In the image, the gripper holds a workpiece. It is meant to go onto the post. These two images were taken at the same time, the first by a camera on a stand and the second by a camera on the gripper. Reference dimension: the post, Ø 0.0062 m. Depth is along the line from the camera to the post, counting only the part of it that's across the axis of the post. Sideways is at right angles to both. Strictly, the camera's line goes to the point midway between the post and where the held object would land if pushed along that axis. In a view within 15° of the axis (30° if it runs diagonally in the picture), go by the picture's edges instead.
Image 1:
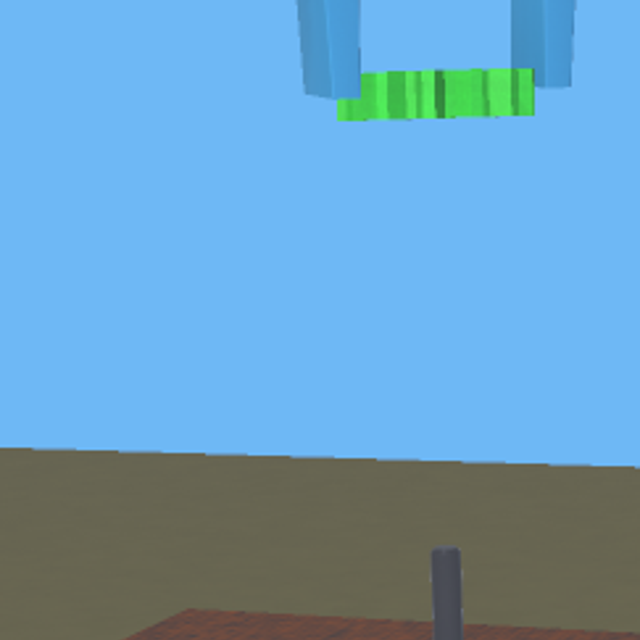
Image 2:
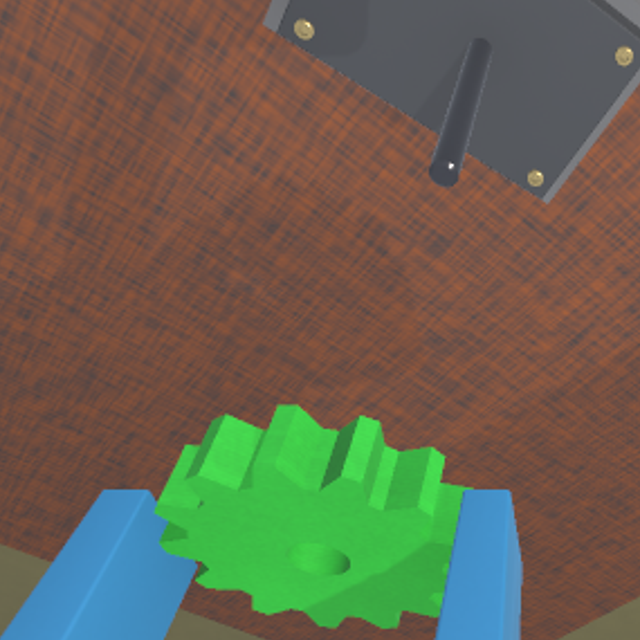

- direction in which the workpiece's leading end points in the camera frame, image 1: [0.03, 0.99, 0.15]
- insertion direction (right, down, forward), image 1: [0.04, 0.98, 0.20]
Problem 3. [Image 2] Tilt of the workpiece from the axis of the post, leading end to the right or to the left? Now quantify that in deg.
0 degrees
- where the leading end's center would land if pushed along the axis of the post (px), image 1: (451, 547)
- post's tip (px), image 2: (443, 175)
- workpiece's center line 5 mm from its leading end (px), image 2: (327, 533)
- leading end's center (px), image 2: (336, 502)
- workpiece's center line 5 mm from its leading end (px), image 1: (435, 92)
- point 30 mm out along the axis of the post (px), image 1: (440, 399)
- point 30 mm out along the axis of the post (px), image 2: (417, 261)
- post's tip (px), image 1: (445, 547)
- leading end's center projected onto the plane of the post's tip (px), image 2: (438, 172)
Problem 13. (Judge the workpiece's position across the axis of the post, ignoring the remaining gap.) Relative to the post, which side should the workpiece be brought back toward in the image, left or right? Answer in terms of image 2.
Right
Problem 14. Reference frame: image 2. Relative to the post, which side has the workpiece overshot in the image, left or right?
Left
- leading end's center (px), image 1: (436, 118)
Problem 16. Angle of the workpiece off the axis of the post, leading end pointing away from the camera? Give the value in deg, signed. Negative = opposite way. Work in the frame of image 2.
-3
